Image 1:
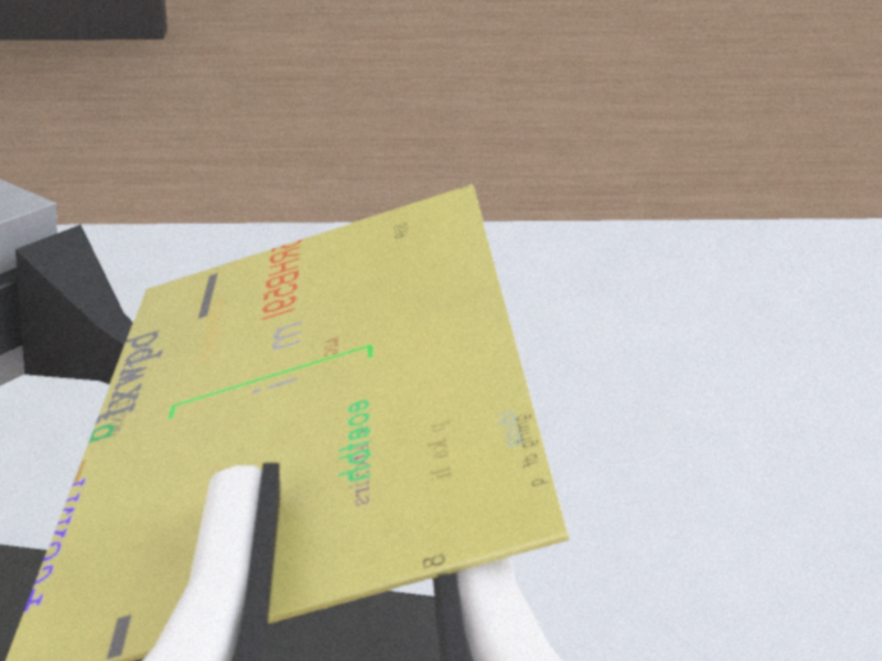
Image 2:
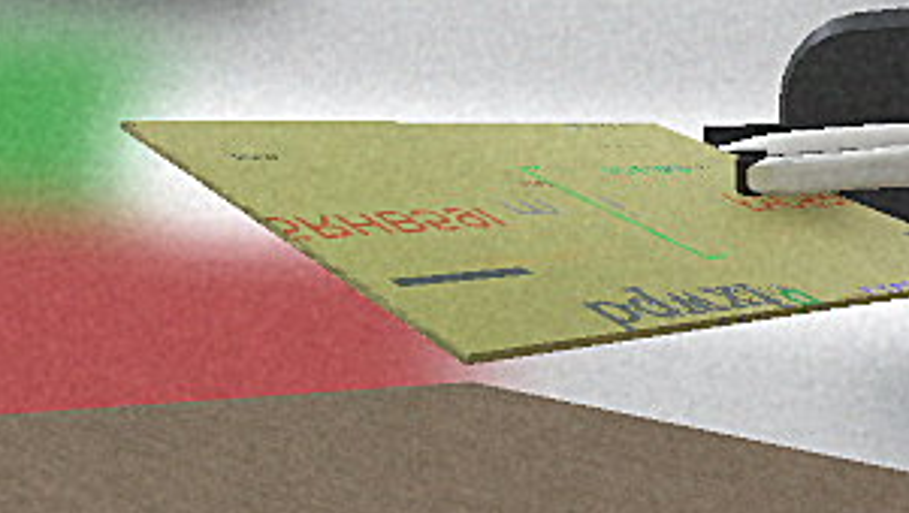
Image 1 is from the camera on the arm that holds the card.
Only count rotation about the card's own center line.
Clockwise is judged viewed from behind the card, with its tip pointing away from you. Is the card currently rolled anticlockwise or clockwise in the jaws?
Anticlockwise
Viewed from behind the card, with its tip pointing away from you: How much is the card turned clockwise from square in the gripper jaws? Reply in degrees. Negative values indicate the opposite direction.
-19
